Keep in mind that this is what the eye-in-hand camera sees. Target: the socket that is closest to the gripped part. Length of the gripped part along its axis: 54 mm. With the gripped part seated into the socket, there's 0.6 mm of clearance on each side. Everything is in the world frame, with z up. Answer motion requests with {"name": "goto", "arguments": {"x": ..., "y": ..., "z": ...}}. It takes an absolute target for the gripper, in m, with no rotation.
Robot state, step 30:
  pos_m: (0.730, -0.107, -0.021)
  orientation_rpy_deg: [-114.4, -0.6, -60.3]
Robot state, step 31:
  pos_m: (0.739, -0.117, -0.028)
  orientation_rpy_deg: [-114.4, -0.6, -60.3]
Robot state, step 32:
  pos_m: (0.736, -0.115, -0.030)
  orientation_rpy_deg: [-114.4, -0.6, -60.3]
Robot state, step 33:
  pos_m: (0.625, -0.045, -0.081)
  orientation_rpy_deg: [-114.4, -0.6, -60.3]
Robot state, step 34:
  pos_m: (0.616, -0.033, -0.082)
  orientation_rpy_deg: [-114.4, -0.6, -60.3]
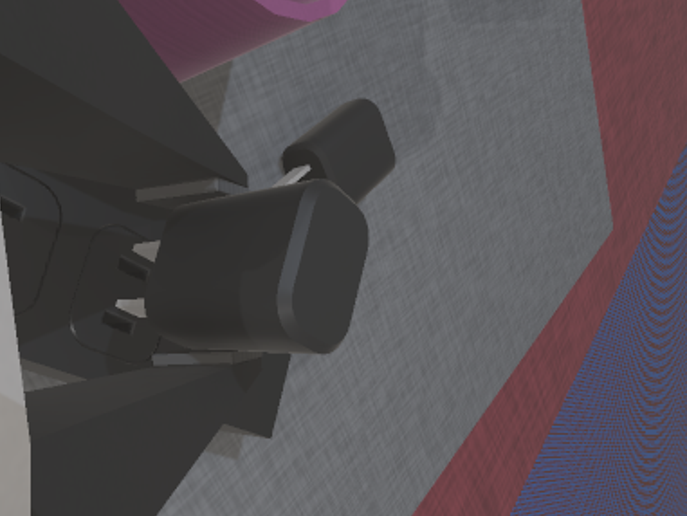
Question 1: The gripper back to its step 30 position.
{"name": "goto", "arguments": {"x": 0.730, "y": -0.107, "z": -0.021}}
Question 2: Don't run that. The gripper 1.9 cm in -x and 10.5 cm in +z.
{"name": "goto", "arguments": {"x": 0.597, "y": -0.033, "z": 0.023}}
